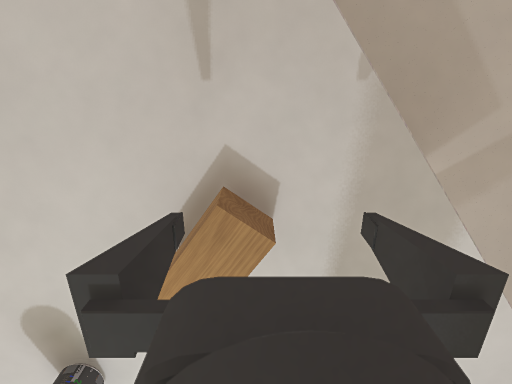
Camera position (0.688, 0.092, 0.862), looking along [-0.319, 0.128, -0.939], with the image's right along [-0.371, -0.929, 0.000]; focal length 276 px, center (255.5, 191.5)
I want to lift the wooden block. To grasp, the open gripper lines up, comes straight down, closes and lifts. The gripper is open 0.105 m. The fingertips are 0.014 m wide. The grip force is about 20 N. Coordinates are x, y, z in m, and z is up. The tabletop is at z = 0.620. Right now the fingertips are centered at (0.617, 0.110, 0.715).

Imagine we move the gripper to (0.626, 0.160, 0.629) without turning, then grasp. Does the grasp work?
No.

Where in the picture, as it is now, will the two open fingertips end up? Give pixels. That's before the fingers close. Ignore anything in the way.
(153, 189) and (270, 189)
